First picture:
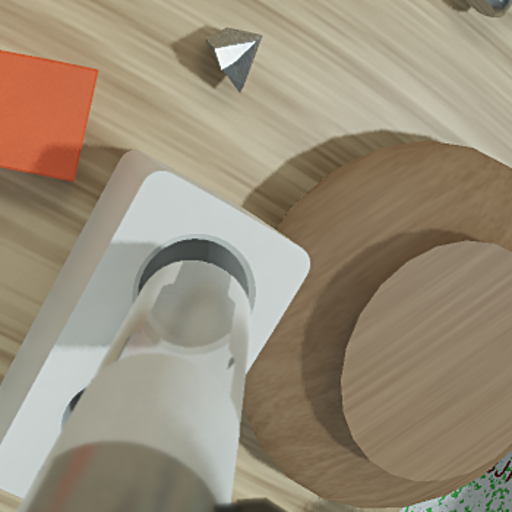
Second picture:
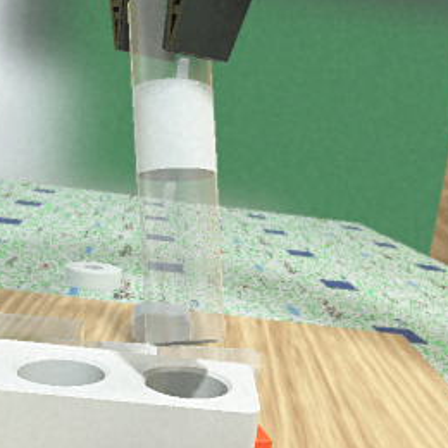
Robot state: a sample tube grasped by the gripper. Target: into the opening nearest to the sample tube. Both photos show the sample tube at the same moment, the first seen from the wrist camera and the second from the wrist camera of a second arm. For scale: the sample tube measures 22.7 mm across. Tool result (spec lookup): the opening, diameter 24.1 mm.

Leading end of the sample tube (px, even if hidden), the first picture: (193, 314)
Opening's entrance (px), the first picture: (195, 295)
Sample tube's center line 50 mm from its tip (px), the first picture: (155, 435)
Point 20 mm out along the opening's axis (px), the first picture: (214, 325)
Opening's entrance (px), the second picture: (187, 381)
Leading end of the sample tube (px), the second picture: (186, 342)
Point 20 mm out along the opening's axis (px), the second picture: (195, 315)
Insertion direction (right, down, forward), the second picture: [-0.14, 0.97, 0.22]
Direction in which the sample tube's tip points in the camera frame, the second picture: [0.05, 1.00, 0.01]
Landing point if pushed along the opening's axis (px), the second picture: (181, 378)
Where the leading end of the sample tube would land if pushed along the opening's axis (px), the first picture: (184, 298)
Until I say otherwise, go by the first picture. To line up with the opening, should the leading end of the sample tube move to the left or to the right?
Right
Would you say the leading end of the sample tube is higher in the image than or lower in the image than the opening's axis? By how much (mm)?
Lower, 0.7 mm
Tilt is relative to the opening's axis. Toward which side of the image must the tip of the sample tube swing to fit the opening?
Left
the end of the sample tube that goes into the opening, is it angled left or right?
right
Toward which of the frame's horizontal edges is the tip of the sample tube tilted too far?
Toward the top edge
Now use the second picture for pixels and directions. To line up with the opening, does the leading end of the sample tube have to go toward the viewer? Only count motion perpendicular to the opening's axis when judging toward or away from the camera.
Yes
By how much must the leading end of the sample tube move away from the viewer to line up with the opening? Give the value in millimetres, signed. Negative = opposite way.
-1.7
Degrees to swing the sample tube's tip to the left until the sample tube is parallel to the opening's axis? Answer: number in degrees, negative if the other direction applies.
10
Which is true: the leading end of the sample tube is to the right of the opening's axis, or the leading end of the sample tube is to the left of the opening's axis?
Left
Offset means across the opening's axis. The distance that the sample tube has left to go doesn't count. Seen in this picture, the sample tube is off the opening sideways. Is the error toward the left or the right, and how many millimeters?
Toward the left, 1.7 mm
